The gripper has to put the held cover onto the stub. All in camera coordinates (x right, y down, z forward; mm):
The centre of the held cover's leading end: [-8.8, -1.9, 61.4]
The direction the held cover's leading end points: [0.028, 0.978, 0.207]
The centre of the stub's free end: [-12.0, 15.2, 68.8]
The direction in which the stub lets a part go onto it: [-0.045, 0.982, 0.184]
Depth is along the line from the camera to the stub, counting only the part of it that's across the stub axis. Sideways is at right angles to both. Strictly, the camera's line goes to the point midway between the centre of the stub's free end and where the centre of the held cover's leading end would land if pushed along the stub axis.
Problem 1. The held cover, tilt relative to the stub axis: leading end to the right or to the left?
Right
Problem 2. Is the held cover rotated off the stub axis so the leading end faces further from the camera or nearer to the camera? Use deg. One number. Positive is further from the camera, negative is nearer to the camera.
+0.7
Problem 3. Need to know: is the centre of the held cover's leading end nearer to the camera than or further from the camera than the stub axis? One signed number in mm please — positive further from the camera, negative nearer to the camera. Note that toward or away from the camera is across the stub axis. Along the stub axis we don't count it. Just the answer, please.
-4
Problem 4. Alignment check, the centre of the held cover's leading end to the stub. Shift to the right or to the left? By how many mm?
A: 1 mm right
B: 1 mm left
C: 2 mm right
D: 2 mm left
D
